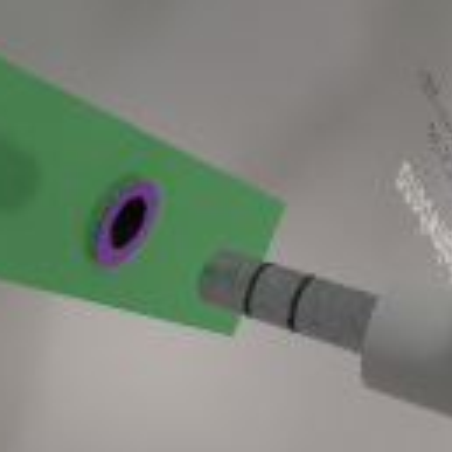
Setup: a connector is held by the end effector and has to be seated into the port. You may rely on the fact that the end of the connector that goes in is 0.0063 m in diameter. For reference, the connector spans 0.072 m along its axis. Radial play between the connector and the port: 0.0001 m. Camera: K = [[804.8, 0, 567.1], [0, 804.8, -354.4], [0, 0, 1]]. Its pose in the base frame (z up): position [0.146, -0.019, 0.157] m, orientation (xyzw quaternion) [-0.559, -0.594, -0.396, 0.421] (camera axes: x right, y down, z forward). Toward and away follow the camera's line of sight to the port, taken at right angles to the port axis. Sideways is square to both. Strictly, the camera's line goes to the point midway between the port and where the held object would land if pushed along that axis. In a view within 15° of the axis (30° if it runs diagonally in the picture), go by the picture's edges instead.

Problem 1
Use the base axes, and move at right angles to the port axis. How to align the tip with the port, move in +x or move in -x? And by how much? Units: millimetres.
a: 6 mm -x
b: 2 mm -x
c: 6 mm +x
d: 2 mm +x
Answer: a
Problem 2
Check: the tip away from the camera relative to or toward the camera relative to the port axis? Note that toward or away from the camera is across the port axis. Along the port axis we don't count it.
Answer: away
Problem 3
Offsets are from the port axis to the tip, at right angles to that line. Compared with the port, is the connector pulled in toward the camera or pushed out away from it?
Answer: Pushed out
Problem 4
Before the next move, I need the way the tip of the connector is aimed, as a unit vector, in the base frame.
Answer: [0.00, 0.00, -1.00]
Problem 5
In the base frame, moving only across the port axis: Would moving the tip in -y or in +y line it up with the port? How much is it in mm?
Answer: -y, 2 mm
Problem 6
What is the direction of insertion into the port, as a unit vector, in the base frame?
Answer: [0.00, 0.00, -1.00]
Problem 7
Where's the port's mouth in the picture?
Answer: (128, 222)
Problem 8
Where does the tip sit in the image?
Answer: (209, 273)
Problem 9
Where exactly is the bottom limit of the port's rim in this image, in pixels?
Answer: (115, 248)
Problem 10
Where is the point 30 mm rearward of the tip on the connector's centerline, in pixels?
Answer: (386, 329)
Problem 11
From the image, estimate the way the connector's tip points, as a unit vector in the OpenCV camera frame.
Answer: [-0.94, 0.00, 0.33]
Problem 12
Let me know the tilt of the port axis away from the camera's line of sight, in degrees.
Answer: 51°
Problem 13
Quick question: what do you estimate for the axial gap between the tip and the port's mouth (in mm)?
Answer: 14 mm
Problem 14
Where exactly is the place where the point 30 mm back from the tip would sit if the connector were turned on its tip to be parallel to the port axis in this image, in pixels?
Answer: (386, 330)
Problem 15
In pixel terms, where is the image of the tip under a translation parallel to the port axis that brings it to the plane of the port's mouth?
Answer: (139, 250)
